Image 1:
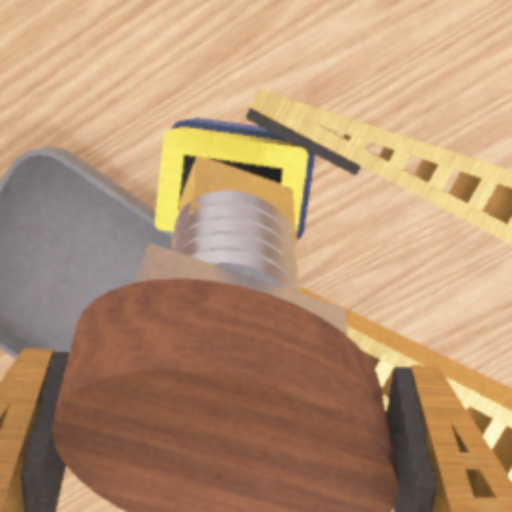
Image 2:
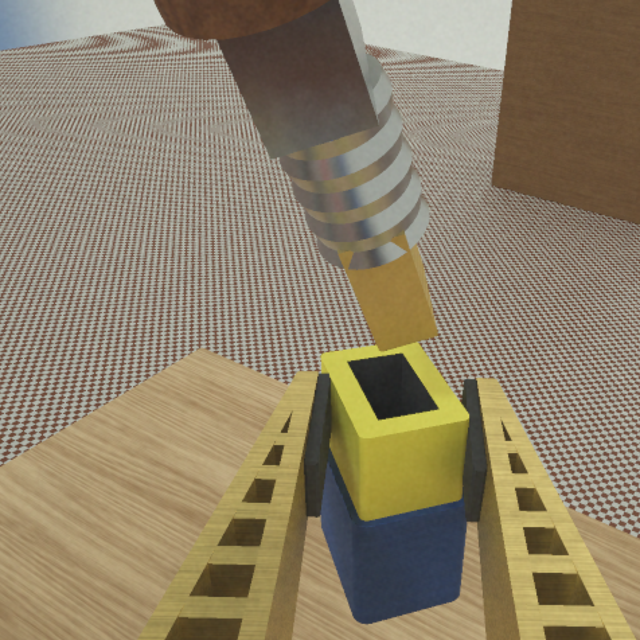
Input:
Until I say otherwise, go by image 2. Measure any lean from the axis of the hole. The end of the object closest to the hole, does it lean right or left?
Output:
It leans right.
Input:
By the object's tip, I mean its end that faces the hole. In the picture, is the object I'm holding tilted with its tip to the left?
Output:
No
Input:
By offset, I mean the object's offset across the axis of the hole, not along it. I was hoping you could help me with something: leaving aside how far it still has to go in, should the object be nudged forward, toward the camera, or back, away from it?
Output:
back
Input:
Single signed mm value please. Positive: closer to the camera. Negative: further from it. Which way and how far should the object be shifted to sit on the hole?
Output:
-2.0
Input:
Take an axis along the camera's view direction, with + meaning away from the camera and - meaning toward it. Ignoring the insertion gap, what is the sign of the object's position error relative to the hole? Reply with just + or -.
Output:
-
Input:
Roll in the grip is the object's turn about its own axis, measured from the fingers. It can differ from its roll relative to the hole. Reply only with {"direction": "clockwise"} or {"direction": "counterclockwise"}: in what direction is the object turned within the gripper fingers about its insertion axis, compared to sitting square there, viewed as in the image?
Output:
{"direction": "clockwise"}
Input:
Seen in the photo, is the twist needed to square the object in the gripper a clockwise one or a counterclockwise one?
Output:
It's a counterclockwise twist.
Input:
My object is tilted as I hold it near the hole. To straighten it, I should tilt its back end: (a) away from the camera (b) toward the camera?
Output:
a
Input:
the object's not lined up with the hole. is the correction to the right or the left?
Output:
to the left
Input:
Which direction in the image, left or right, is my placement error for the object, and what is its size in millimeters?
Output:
Right, 1.9 mm
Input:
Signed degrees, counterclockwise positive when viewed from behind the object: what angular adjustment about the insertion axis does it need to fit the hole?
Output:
+14
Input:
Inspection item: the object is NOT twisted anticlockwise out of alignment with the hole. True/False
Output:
True
